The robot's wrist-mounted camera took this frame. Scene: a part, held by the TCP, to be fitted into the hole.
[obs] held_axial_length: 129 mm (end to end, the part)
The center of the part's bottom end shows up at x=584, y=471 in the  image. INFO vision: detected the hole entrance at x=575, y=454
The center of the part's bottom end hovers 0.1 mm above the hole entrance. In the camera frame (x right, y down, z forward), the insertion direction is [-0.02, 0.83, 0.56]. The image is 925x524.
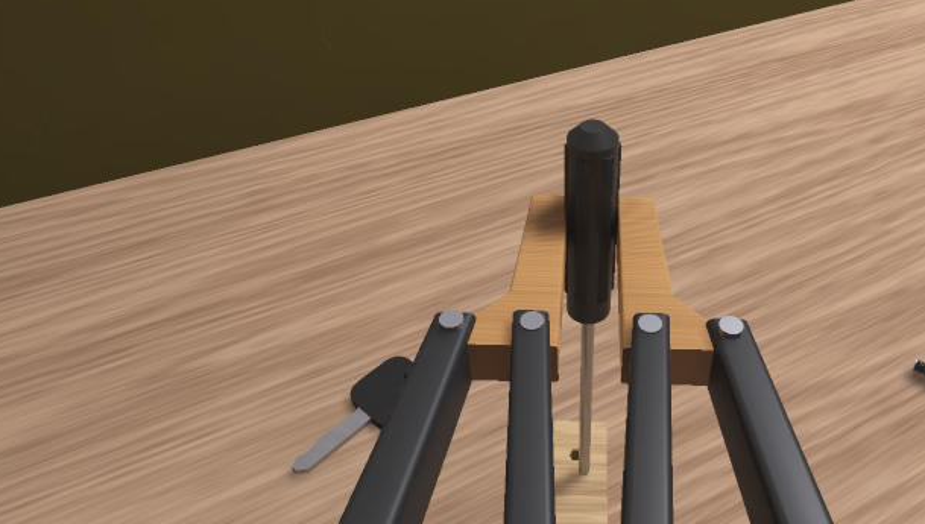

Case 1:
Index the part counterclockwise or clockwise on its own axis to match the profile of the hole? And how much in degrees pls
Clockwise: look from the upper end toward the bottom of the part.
Hard to tell from this view: somewhere between 32° clockwise and 5° counterclockwise. I'd look again from closer, or from another side.
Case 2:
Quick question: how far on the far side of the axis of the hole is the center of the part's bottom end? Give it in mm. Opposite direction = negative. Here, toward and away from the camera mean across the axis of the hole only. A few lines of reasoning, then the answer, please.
Bottom at x=584, y=471, hole at x=575, y=454
Gap along the axis ≈ 0.1 mm
Pushed straight in, it lands at x=584, y=471
Its miss has a component of 16.8 px closer to the camera
Scale that way ≈ 2.84 px/mm
Offset = 16.8 / 2.84 = 5.9 mm
Final answer: -5.9
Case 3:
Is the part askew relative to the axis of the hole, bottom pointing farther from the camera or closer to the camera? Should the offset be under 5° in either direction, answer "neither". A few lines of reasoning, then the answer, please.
If it were straight, the part would be seen about 32° from end-on
It's seen about 32° from end-on
Its upper end leans 32 - 32 = 0°
Final answer: neither
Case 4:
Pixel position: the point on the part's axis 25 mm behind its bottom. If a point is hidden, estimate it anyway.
x=585, y=423
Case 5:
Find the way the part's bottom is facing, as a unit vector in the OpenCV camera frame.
[-0.02, 0.83, 0.56]
